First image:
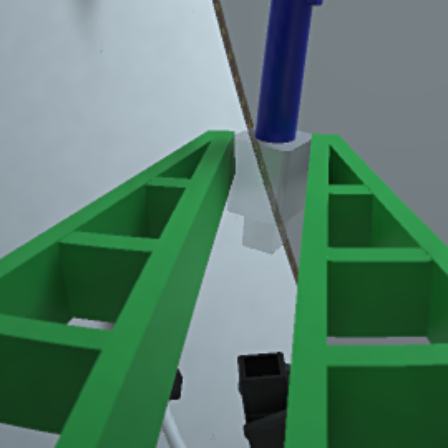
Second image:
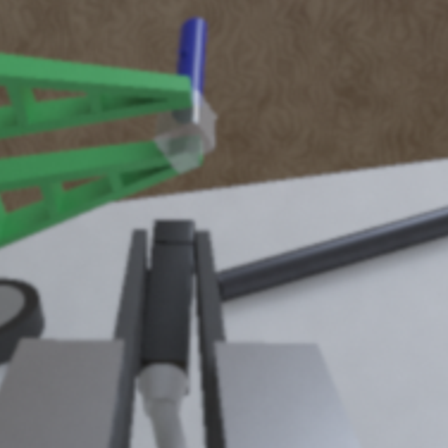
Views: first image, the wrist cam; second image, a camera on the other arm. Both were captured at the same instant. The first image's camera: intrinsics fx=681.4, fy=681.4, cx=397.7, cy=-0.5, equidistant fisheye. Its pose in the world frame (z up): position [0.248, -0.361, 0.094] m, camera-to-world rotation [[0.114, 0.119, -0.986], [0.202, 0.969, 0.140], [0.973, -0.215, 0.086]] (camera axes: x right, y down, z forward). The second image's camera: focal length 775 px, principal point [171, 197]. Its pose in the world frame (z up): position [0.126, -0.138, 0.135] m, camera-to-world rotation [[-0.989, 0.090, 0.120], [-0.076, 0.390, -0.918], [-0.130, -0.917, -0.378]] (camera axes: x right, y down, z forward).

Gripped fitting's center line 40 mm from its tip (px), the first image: [291, 8]
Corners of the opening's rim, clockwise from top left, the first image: [243, 357], [277, 354], [280, 374], [245, 377]
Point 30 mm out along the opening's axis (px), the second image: [180, 160]
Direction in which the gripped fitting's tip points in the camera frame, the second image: [-0.06, 0.69, -0.72]

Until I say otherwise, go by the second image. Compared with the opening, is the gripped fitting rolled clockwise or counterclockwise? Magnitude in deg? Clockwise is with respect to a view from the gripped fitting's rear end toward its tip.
Clockwise, 30.3 degrees

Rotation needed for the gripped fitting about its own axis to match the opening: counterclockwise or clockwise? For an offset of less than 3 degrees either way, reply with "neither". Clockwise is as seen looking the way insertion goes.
Counterclockwise
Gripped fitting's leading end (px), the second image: [182, 162]

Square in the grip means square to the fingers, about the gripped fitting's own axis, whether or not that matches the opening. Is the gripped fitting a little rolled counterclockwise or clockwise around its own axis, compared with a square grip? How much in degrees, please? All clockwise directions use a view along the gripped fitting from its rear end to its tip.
Clockwise, 20.7 degrees
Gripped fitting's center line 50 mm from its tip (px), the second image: [191, 47]
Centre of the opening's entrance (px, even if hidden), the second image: [174, 234]
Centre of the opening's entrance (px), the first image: [261, 365]
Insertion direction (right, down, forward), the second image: [-0.05, 0.56, -0.82]
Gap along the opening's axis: 25.0 mm
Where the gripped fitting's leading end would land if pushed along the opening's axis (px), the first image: [275, 362]

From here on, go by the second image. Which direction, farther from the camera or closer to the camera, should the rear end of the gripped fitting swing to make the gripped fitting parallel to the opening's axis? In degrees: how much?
Farther, 9.2 degrees

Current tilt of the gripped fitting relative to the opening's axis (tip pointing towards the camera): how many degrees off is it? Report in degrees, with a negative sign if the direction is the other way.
-9.2
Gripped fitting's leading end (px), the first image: [263, 244]

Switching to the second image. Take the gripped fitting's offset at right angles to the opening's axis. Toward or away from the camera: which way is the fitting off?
Toward the camera

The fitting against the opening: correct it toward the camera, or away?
away

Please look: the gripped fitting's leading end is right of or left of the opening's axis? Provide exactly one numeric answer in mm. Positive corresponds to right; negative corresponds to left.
0.7
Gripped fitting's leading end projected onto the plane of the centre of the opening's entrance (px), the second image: [178, 225]

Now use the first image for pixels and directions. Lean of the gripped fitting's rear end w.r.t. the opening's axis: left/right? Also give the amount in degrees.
Right, 9.1 degrees

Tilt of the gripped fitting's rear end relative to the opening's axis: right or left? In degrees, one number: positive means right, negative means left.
9.1
